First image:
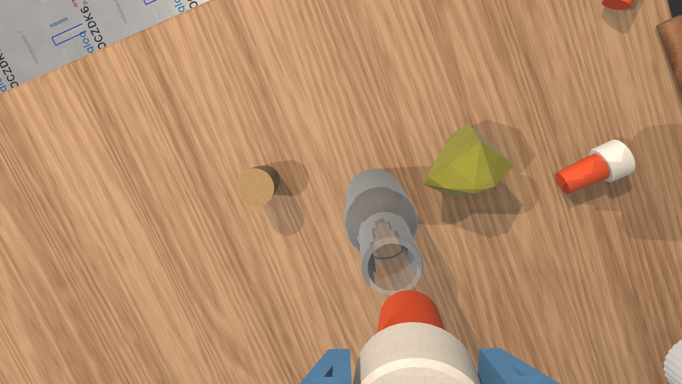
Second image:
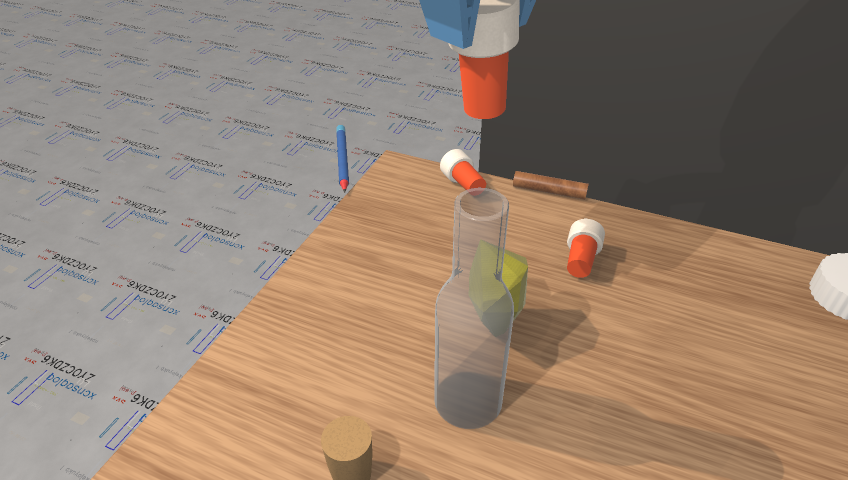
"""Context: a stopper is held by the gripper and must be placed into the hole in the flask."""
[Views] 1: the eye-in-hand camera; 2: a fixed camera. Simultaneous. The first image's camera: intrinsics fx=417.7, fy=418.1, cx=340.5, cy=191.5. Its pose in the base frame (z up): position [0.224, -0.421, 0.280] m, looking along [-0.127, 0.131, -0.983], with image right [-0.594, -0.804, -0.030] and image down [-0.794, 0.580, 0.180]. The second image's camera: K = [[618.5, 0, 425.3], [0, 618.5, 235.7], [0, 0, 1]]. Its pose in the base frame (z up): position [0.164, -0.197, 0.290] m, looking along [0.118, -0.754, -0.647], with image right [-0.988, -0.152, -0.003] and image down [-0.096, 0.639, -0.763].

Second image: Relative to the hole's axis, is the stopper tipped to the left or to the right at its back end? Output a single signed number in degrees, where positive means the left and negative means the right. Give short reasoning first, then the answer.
Tip at (484, 107)
30 mm back along its center line: (483, 29)
If it were straight, that would be at (490, 27)
The difference has a component of 6.8 px to the left
At about 2.99 px/mm, that's 6.8 / 2.99 = 2.3 mm
Its back end leans asin(2.3 / 30) = 4° that way, so its tip points to the right
So: 4
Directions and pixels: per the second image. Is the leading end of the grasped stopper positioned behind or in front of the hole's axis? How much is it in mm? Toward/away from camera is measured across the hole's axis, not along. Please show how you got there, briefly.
The second image: tip at (484, 107), hole at (481, 203)
The first image: tip at (409, 318), hole at (392, 267)
Let g be the gap along the axis, d the offset away from the second image's camera, and s the offset to the right in the second image
s ≈ -1.3 mm
In the second image it looks 35.0 mm out along the axis: 0.8 g + 0.6 d = 35.0
In the first image it looks 1.1 mm across the axis (right is positive): 0.91 d + 0.41 s = 1.1
Solving: g = 42.4 mm, d = 1.8 mm
So: 1.8 mm behind
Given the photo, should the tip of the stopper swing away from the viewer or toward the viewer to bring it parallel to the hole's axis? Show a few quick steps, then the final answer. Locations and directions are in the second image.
If it were straight, the stopper would be seen about 62° from end-on
It's seen about 58° from end-on
Its back end leans 62 - 58 = 4° toward the viewer, so its tip points away from the viewer
So: toward
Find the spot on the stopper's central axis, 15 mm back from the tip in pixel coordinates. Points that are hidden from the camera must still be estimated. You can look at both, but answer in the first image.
(412, 348)
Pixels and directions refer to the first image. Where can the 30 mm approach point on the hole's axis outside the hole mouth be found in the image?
(401, 304)
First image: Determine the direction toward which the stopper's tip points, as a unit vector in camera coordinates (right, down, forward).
[0.12, -0.16, 0.98]
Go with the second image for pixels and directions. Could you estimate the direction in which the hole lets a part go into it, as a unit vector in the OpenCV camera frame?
[0.00, 0.76, 0.65]
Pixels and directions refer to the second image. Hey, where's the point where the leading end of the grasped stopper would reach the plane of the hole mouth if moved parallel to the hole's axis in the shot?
(478, 200)
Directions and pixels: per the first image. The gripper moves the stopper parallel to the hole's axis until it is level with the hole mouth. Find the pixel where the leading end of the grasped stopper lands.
(393, 261)
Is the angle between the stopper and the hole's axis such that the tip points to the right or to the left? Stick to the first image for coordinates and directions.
right
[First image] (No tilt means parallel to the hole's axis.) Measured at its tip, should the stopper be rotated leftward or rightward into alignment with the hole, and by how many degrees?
Leftward, 5°
